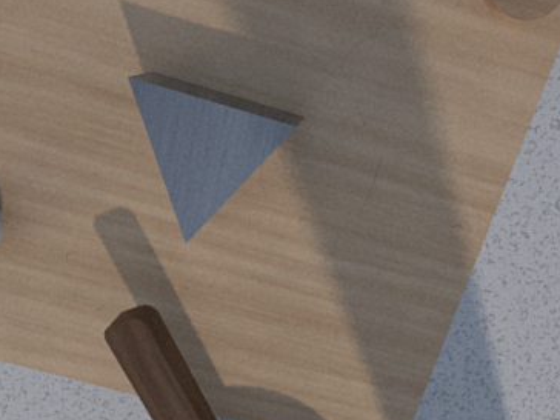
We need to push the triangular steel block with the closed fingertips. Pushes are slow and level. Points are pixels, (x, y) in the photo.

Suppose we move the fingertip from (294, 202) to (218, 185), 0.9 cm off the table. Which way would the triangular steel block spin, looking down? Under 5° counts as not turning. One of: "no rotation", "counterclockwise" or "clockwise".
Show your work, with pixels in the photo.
In the photo, it goes mostly left.
The center of mass is at (212, 145).
The push's line passes below the center of mass.
Pushing left, below the center of mass, turns it clockwise.
Answer: clockwise
